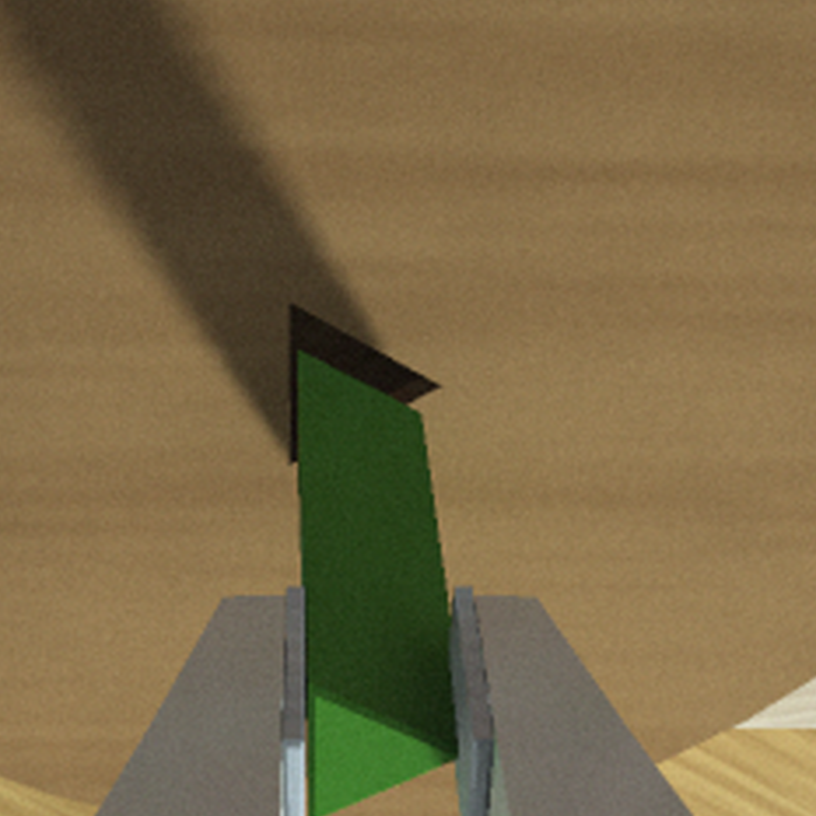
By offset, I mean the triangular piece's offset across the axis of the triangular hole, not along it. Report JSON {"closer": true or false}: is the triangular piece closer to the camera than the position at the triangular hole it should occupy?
{"closer": false}
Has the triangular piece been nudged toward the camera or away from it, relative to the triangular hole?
Away from it
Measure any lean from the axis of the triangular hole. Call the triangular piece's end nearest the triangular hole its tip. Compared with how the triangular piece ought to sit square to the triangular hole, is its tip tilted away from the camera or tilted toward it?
Toward it
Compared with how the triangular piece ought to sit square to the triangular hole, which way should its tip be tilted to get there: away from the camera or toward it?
Away from the camera
